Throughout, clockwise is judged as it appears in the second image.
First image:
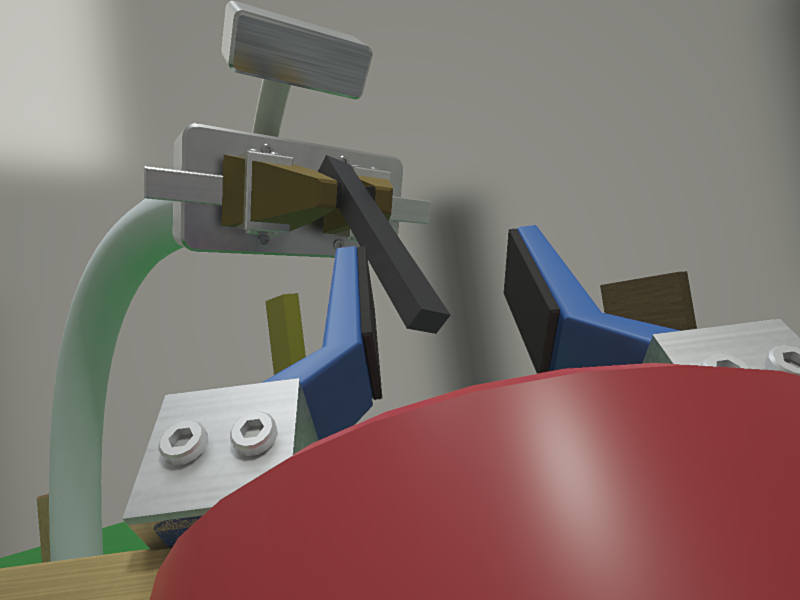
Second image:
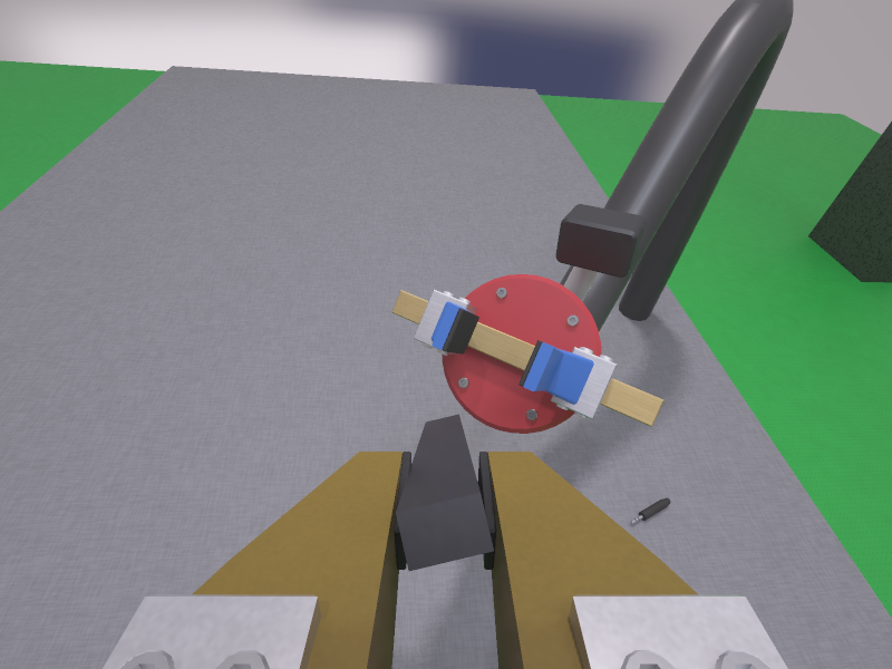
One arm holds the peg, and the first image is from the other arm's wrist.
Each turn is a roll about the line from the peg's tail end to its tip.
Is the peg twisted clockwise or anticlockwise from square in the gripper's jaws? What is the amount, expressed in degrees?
anticlockwise, 13 degrees

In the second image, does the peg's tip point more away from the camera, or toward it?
away
